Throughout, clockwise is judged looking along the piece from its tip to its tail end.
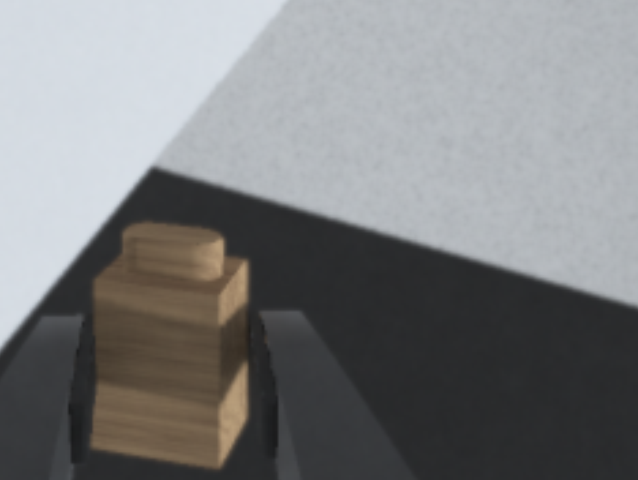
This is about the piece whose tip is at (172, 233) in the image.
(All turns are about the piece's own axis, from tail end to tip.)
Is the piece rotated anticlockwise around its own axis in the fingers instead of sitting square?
no
